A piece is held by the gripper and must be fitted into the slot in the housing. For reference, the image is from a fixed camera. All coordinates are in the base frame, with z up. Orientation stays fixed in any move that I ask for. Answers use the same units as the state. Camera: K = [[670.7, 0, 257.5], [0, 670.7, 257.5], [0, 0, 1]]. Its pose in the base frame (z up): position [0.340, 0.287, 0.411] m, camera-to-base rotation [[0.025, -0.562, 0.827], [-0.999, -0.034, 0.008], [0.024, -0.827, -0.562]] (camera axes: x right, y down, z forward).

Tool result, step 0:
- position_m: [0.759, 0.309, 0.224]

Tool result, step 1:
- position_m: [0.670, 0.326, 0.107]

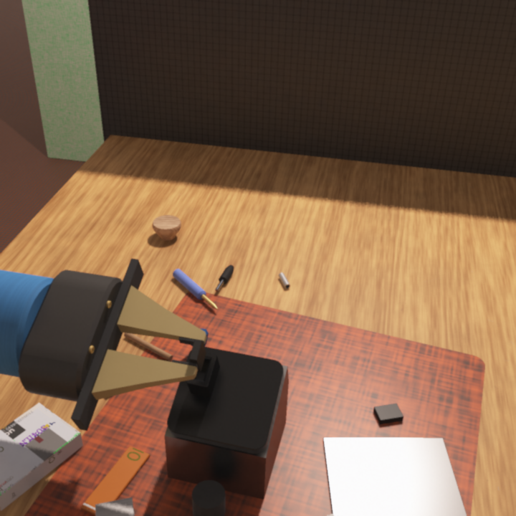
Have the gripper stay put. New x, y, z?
[0.670, 0.326, 0.107]
